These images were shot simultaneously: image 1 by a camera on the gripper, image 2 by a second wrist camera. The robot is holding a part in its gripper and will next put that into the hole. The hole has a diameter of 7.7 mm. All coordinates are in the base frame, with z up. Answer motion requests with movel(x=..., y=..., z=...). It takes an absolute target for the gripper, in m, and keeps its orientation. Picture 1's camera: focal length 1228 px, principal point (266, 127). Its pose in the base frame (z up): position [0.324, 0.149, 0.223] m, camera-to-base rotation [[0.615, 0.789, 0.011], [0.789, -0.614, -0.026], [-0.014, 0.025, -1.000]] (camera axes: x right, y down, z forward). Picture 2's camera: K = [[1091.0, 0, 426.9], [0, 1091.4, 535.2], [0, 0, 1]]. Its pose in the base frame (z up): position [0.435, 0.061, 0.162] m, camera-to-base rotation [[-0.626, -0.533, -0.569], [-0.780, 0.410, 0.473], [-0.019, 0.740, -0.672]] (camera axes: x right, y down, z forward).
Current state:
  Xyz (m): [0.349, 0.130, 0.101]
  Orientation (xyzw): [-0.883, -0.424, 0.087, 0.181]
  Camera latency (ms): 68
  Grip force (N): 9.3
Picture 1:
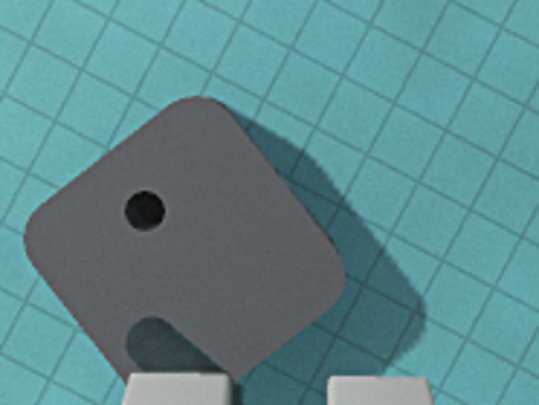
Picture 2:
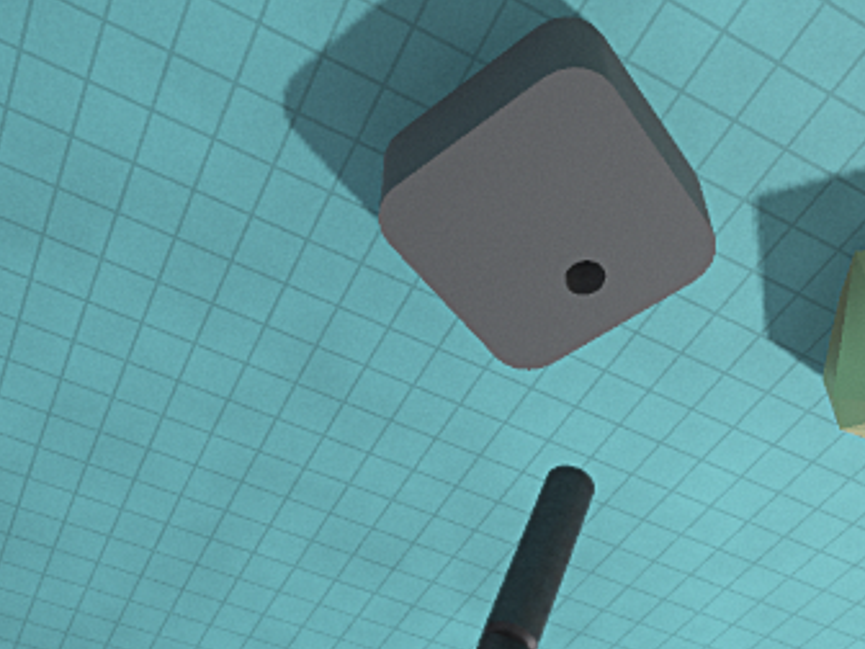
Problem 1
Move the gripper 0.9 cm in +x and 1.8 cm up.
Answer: movel(x=0.358, y=0.130, z=0.119)

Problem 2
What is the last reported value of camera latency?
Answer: 68 ms

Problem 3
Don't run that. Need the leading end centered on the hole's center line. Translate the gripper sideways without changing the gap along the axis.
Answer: movel(x=0.335, y=0.131, z=0.101)
